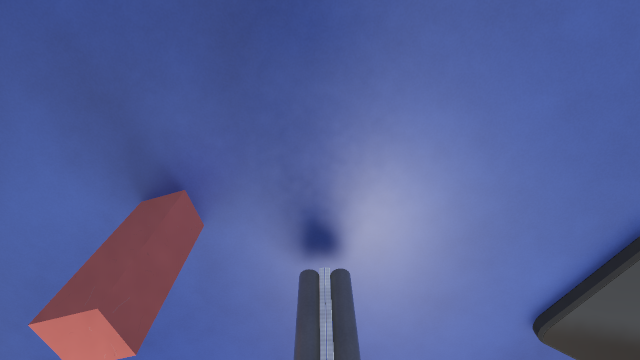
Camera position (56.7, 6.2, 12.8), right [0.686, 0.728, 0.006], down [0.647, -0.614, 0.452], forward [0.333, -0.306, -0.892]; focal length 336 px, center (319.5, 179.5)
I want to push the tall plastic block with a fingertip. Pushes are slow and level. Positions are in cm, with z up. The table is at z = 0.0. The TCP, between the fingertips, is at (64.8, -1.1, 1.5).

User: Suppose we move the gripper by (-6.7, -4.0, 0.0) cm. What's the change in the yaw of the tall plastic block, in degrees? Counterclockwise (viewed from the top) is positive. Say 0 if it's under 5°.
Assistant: -50
